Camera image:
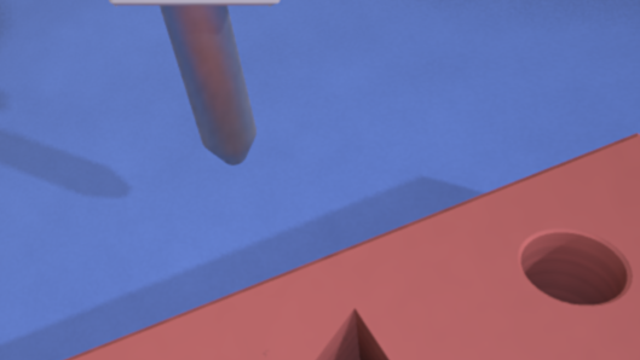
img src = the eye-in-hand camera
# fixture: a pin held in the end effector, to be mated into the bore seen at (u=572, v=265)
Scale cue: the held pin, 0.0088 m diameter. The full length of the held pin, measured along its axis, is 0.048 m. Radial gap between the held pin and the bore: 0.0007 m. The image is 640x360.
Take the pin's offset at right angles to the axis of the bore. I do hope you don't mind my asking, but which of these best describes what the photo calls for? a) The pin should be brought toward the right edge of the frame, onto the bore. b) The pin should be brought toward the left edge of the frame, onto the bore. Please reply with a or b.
a
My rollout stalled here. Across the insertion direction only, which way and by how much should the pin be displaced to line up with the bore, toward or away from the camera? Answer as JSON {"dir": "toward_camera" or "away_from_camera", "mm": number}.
{"dir": "toward_camera", "mm": 18.5}
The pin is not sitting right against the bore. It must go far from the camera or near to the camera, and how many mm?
Near to the camera, by 18.5 mm.
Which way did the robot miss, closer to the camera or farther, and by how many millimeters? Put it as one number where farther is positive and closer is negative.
+18.5 mm
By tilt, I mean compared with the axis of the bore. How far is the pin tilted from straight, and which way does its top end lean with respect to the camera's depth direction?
2.0 degrees, top end away from the camera
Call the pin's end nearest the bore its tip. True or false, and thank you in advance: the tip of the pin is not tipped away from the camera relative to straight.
True
